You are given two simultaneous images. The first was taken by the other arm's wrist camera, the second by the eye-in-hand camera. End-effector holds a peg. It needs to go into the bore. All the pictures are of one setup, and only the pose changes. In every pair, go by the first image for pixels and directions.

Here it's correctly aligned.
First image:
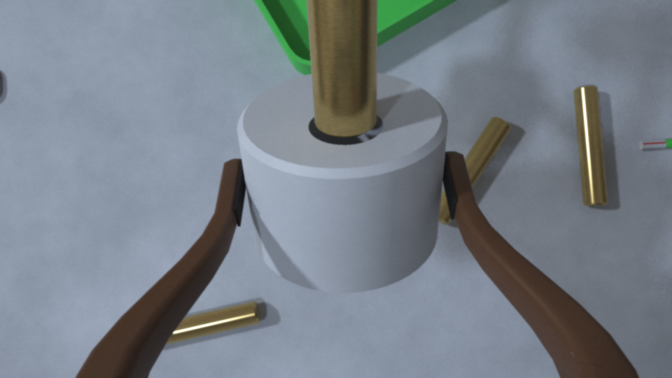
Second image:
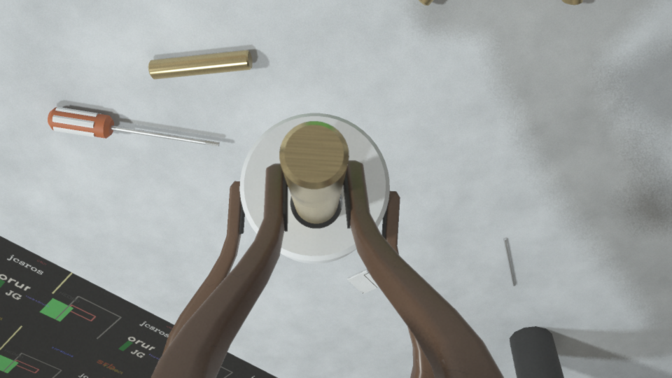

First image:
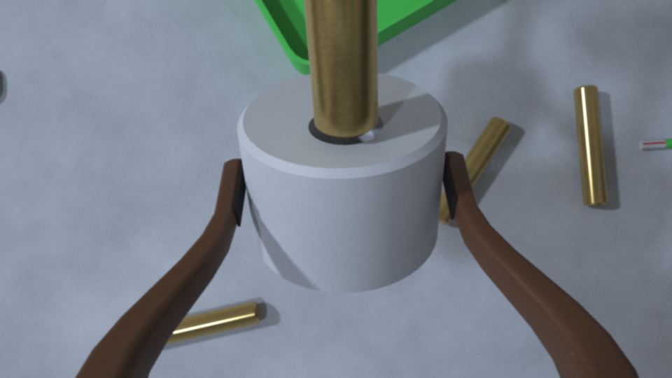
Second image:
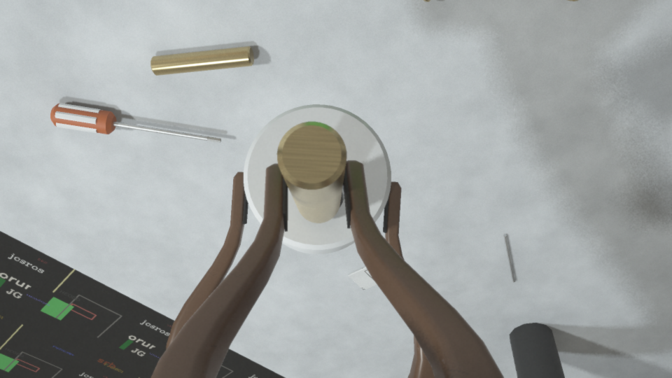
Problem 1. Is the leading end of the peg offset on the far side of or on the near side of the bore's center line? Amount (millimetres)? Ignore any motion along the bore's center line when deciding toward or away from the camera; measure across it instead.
3.3 mm to the near side
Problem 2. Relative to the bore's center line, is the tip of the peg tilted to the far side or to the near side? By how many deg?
0°
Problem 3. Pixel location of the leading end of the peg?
(346, 124)
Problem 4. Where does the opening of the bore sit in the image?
(345, 125)
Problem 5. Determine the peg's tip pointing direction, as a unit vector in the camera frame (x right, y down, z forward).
[0.05, 0.80, 0.60]
